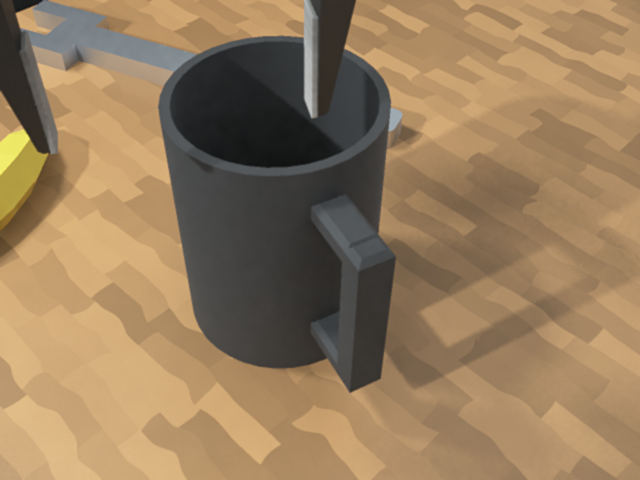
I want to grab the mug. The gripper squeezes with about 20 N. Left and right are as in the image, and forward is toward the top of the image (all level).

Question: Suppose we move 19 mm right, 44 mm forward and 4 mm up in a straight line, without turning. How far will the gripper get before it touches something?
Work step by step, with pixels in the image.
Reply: Path of the gripper's tip: [186, 125] to [270, 19]
Height above the table: 118 mm to 122 mm
Nothing is in the way.
Answer: All the way
